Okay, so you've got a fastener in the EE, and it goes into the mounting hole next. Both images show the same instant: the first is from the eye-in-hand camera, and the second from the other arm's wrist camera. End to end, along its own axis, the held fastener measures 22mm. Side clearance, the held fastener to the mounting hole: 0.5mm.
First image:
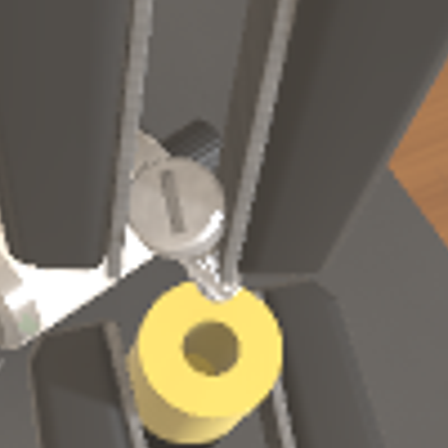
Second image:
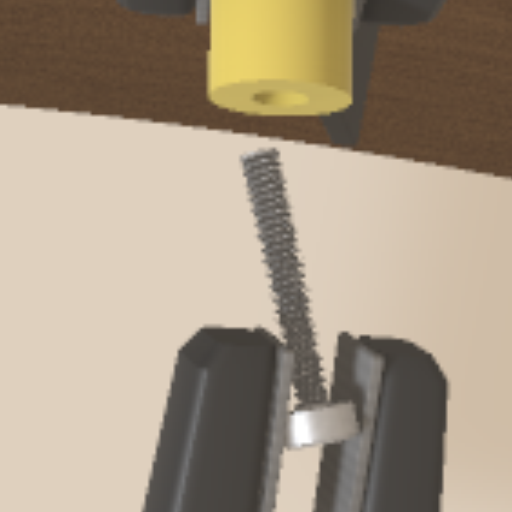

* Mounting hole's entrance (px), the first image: (211, 348)
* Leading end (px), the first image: (219, 282)
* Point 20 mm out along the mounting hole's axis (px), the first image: (253, 288)
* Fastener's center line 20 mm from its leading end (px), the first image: (176, 209)
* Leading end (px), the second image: (258, 153)
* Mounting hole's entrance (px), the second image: (280, 98)
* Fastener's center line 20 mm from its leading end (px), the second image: (316, 419)
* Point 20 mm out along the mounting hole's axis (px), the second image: (274, 377)
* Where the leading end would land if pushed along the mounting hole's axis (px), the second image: (259, 111)
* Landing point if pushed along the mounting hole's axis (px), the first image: (213, 292)

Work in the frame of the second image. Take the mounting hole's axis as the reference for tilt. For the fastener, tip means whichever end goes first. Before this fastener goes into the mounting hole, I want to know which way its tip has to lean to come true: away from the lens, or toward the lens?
Away from the lens

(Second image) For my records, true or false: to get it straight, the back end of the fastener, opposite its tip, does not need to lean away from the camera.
True

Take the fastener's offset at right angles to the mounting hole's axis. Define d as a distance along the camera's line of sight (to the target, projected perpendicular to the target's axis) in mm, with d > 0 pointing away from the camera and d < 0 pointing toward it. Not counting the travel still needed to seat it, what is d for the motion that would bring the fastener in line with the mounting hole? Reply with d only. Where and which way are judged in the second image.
-3.8

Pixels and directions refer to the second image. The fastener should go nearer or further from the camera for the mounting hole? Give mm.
Nearer, 3.8 mm.

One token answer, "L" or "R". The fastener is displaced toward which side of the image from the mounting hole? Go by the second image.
L

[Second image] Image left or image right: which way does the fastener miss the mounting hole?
Image left

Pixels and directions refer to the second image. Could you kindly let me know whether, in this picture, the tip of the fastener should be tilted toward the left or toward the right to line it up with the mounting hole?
The tip should be tilted toward the right.
